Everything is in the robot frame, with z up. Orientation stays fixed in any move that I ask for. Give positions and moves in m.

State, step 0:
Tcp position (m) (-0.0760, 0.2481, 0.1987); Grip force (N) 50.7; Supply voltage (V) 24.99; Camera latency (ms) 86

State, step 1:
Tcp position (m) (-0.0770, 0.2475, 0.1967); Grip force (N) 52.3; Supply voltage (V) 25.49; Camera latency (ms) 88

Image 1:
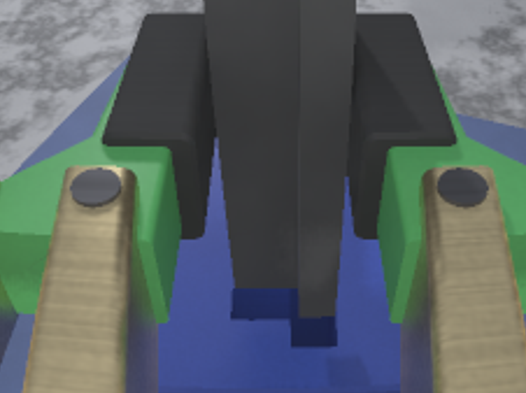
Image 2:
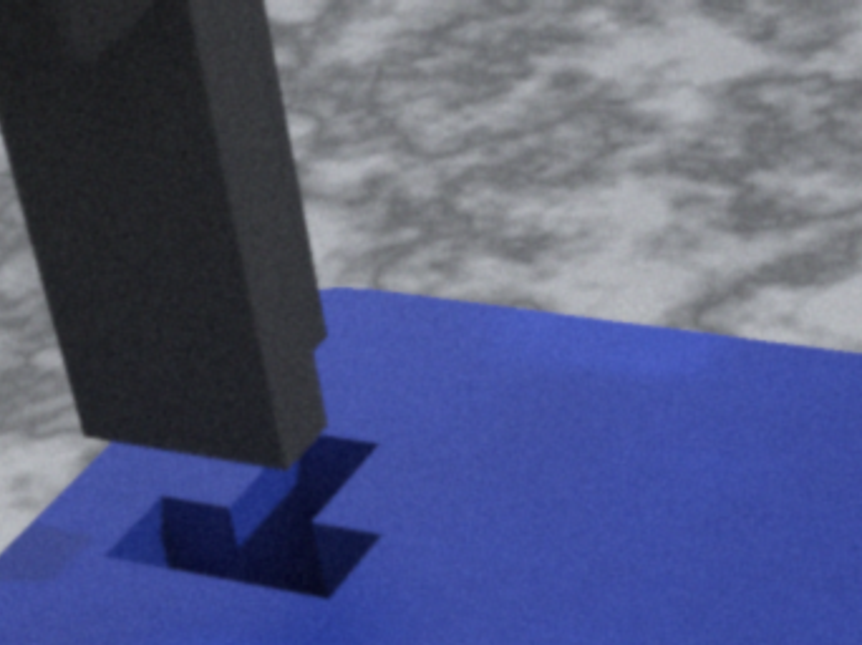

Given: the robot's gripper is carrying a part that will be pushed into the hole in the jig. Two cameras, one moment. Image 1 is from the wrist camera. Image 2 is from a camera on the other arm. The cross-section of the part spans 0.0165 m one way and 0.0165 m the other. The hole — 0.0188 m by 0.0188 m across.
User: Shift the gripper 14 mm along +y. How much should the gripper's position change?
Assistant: (0.0000, 0.0140, 0.0000)

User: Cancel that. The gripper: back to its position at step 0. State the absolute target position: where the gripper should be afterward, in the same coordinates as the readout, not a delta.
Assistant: (-0.0760, 0.2481, 0.1987)

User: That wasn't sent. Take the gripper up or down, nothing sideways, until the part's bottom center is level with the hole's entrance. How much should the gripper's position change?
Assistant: (0.0000, 0.0000, -0.0095)
